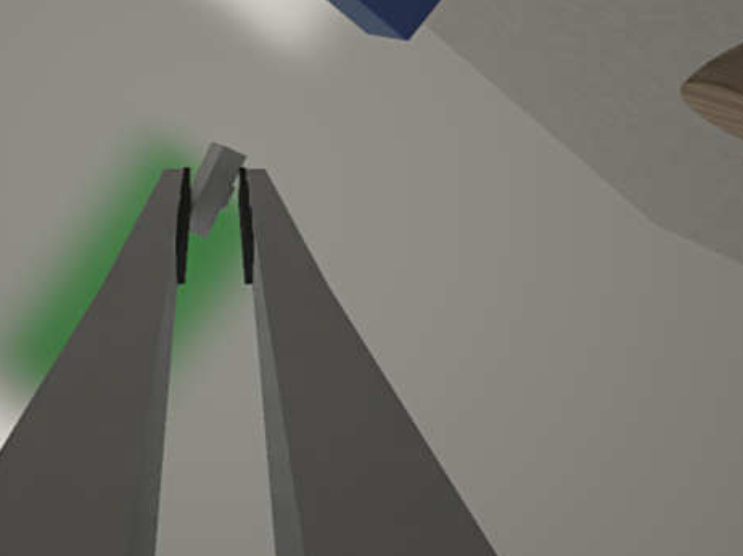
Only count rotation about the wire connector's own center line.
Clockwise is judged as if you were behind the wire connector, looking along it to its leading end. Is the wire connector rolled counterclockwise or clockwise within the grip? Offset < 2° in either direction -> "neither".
Clockwise
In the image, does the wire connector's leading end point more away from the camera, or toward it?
Away
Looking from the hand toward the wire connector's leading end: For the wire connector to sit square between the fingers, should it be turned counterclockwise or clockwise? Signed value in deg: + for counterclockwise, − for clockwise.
27
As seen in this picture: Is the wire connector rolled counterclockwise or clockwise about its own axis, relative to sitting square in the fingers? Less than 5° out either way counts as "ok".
Clockwise
